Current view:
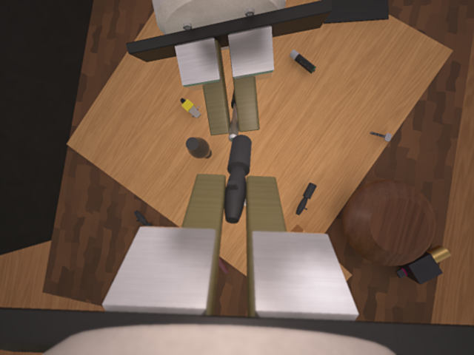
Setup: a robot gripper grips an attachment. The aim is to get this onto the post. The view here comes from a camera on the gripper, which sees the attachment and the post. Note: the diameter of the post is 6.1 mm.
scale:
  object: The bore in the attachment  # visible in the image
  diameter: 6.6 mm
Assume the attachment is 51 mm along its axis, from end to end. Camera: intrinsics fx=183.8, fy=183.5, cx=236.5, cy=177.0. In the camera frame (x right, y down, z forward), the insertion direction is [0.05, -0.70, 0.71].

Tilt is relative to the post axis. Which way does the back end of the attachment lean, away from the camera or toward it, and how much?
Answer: Away from the camera, 5 degrees.
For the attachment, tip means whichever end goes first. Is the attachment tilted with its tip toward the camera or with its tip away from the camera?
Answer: It's tilted 5° with its tip toward the camera.
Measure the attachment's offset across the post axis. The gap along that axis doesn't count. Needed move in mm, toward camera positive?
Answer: -2.3 mm
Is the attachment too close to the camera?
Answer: Yes.
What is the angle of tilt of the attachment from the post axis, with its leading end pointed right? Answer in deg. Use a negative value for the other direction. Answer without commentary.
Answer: 2
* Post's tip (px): (233, 139)
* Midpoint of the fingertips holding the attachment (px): (236, 182)
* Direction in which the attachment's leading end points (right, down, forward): [0.10, -0.75, 0.65]
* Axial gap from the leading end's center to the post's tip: 5.7 mm
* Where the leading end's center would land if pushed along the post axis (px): (242, 137)
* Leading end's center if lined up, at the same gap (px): (232, 144)
